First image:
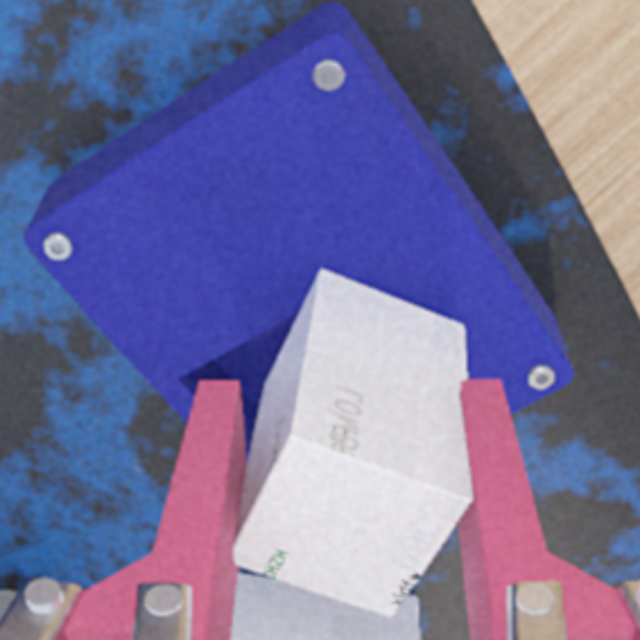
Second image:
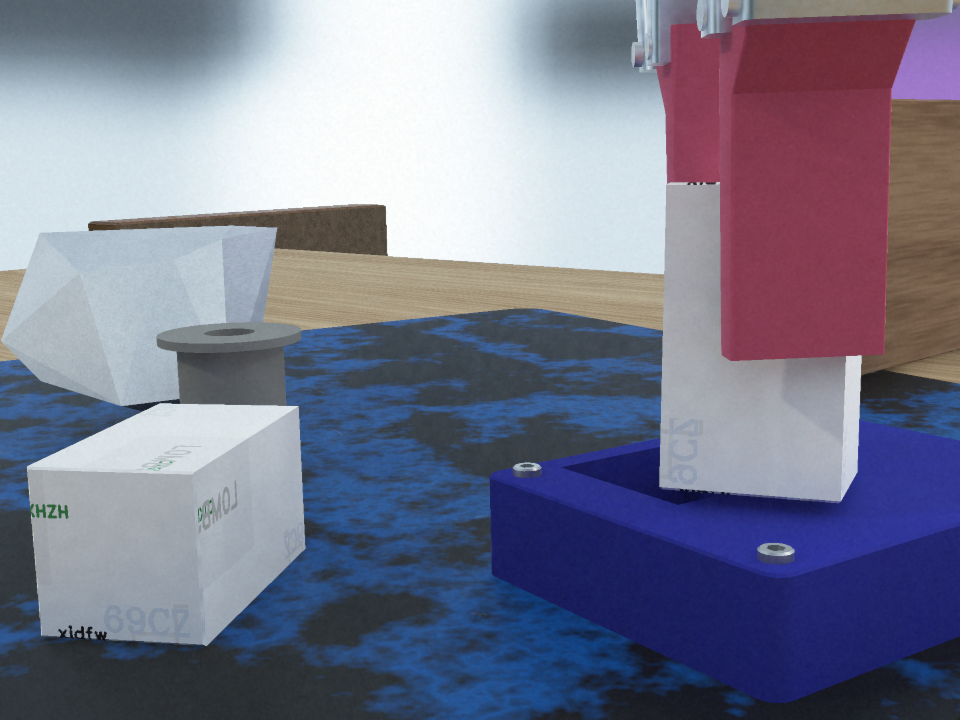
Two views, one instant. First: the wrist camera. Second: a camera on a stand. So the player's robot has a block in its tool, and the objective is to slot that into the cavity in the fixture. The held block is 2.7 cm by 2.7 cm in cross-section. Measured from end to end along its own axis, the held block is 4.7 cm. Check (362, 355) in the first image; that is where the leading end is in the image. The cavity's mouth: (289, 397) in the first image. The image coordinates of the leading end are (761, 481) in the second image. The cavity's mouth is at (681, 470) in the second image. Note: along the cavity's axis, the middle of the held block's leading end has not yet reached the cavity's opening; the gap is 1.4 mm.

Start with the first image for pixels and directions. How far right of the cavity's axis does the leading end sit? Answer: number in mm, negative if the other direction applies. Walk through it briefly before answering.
Leading end at (362, 355), cavity at (289, 397)
Gap along the axis ≈ 1.4 mm
Pushed straight in, it lands at (362, 350)
Its miss has a component of 73.3 px right
Scale that way ≈ 5.5 px/mm
Offset = 73.3 / 5.5 = 13.3 mm
Final answer: 13.3
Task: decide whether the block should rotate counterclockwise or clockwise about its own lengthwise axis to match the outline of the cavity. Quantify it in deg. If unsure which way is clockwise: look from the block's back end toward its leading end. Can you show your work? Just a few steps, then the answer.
Across its leading end, its midline runs from (292, 327) to (430, 381)
Matched to the cavity, that would run from (320, 299) to (402, 407)
So it's rolled about 34° counterclockwise
Final answer: clockwise, 34 degrees
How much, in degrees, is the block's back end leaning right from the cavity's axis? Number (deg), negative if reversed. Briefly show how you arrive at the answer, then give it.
Leading end at (362, 355)
30 mm back along its center line: (351, 461)
If it were straight, that would be at (368, 466)
The difference has a component of 16.6 px left
At about 6.44 px/mm, that's 16.6 / 6.44 = 2.6 mm
Its back end leans asin(2.6 / 30) = 5° that way, so its leading end points right
Final answer: -5
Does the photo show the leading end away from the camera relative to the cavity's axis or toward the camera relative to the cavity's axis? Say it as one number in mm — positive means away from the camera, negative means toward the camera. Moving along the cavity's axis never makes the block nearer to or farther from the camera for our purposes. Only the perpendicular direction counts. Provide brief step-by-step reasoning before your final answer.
The first image: leading end at (362, 355), cavity at (289, 397)
The second image: leading end at (761, 481), cavity at (681, 470)
Let g be the gap along the axis, d the offset away from the first image's camera, and s the offset to the right in the first image
s ≈ 13.3 mm
In the first image it looks -8.0 mm out along the axis: 0.61 g + 0.79 d - 0.04 s = -8.0
In the second image it looks -1.6 mm out along the axis: 0.97 g - 0.04 d - 0.25 s = -1.6
Solving: g = 1.3 mm, d = -10.5 mm
Final answer: -10.5
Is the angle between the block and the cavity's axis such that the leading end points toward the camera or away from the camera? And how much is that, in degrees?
away, 2 degrees
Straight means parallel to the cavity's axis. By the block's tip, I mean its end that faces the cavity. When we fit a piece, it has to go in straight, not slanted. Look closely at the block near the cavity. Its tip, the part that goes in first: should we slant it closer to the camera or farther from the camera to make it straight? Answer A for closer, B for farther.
A
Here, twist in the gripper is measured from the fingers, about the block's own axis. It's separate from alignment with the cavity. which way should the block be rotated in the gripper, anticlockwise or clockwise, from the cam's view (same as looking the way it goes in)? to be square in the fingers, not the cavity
anticlockwise
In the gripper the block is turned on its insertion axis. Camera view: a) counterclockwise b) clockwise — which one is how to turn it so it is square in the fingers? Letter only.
a
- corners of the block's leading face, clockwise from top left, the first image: (321, 267), (463, 324), (399, 434), (265, 383)
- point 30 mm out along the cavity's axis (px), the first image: (284, 508)
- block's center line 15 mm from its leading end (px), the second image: (764, 388)
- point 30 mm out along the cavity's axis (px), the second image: (682, 295)
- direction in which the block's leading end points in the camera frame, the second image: [-0.01, 1.00, 0.09]
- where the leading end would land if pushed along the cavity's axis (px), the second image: (761, 490)
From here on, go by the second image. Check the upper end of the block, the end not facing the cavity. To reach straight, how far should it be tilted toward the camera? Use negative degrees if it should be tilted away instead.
5°
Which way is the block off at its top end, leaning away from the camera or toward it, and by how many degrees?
Away from the camera, 5°
